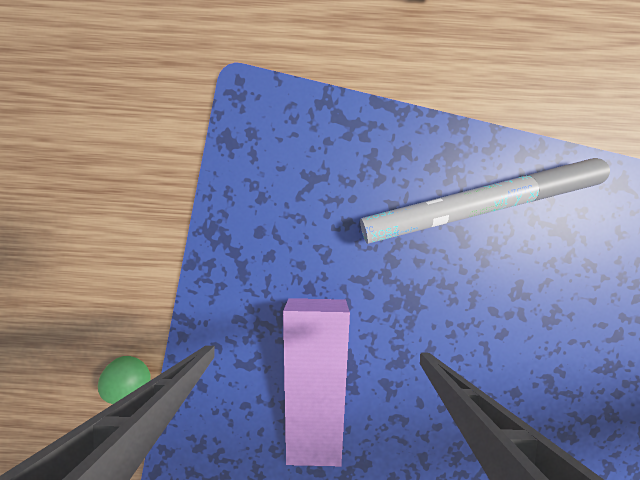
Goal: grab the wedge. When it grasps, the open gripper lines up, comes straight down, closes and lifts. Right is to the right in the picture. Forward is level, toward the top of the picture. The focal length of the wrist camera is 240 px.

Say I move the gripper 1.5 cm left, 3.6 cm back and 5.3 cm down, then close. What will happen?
It's held firmly, and lifts cleanly.

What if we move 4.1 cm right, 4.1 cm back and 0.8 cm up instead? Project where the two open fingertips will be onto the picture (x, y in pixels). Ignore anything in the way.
(316, 465) and (533, 472)

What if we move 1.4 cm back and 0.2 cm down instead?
(217, 382) and (417, 388)
